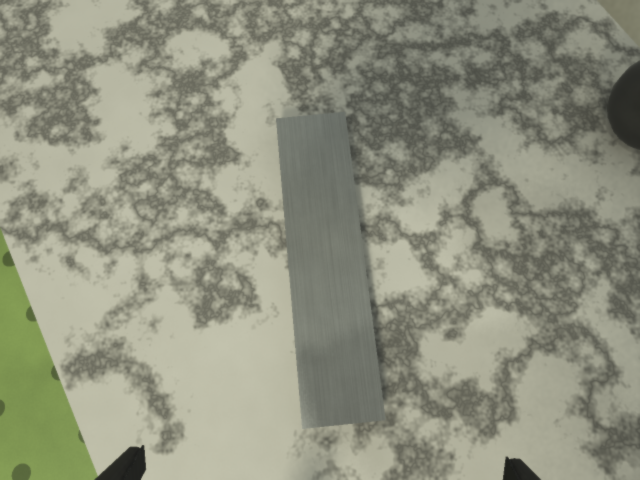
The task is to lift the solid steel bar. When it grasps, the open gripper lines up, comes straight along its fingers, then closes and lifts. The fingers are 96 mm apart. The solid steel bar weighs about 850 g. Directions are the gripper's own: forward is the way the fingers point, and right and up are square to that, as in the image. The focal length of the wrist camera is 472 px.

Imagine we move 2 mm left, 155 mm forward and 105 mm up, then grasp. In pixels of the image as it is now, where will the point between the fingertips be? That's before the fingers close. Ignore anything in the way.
(327, 92)

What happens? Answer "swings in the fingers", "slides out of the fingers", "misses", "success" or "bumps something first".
misses
